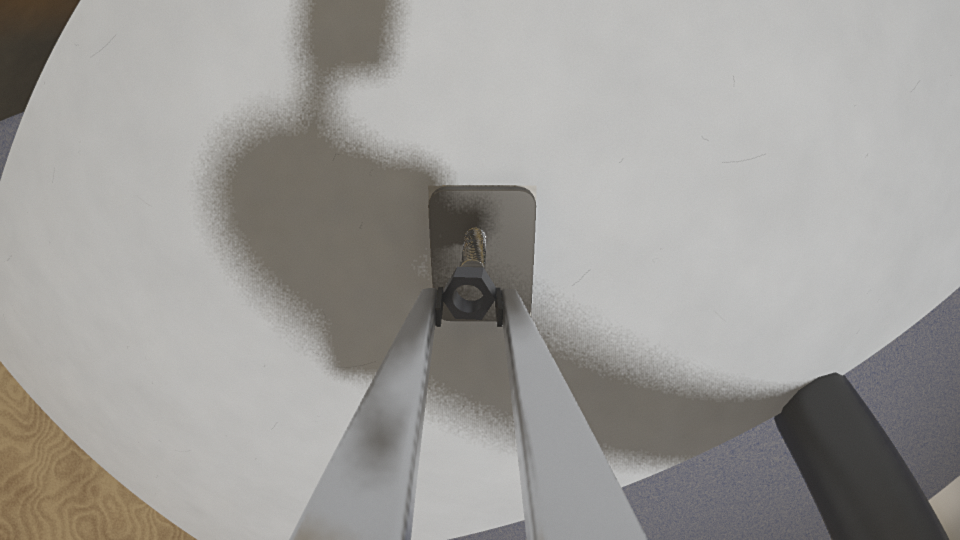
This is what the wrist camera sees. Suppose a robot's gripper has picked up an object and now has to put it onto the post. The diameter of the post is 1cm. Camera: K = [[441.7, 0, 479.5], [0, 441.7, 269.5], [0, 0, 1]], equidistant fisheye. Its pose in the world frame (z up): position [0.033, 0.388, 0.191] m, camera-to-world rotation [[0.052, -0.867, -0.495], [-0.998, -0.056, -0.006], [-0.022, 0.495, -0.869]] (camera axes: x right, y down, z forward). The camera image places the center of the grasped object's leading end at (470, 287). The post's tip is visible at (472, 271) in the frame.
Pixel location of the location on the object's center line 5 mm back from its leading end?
(469, 294)
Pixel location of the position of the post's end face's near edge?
(473, 259)
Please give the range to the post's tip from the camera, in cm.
16.8 cm
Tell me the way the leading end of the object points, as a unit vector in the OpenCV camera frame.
[0.10, -0.41, 0.91]
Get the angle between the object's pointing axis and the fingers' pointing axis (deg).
7
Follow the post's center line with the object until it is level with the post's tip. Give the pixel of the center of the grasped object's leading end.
(472, 271)
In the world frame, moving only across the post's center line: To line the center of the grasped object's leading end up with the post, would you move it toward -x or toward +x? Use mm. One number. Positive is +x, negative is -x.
0.0
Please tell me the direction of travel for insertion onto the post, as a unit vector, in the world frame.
[-0.09, -0.01, -1.00]
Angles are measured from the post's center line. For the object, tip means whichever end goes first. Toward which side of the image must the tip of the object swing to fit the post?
Left
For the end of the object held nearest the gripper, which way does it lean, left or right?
left
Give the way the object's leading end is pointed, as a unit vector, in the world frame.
[-0.09, -0.08, -0.99]
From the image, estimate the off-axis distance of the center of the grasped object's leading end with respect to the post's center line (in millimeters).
0.0
